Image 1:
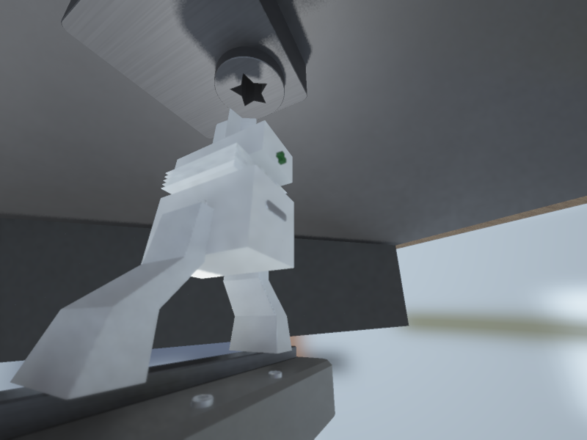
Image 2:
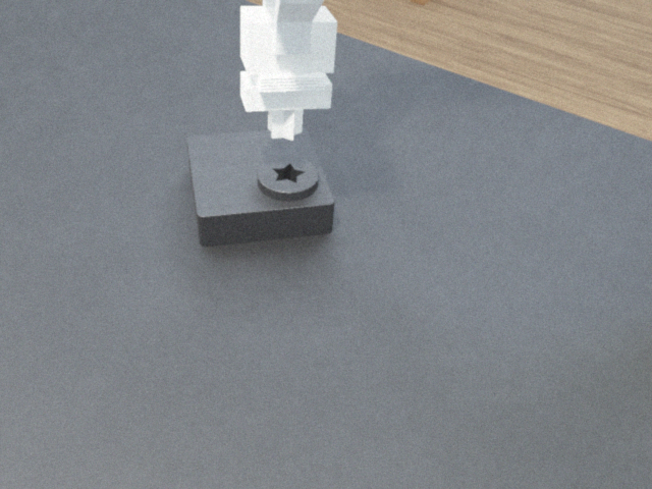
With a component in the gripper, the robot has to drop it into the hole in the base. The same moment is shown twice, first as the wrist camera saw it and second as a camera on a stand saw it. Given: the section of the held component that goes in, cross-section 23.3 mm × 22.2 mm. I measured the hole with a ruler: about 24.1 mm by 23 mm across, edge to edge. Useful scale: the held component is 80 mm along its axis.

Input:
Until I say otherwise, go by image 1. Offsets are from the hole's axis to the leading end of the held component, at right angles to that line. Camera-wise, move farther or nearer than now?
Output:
Farther
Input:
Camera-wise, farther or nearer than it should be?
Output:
Nearer
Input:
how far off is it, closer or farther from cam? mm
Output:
closer, 3 mm
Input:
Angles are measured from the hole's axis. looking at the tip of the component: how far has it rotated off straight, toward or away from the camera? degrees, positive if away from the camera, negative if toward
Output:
+6°
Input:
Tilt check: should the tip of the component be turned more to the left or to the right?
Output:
left
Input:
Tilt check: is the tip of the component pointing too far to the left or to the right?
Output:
right
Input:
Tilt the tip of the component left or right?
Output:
Left
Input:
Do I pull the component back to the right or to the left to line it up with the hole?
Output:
right
